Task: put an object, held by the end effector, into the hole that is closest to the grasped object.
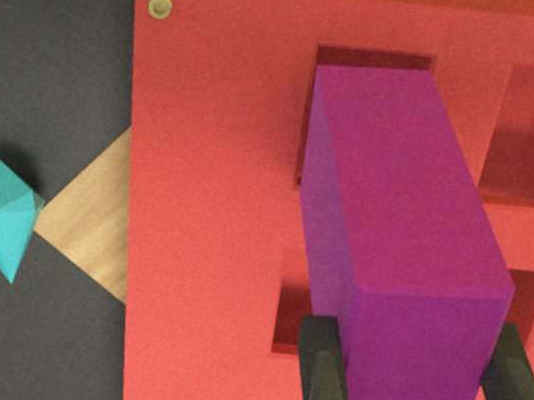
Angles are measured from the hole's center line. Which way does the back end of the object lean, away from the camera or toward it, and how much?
Away from the camera, 6 degrees.

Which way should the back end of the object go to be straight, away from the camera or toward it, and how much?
Toward the camera, 6 degrees.

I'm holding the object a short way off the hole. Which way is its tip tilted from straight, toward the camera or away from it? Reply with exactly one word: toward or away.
toward

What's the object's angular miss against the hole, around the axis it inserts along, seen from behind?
2 degrees counterclockwise

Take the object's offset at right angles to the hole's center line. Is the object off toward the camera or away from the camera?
away from the camera
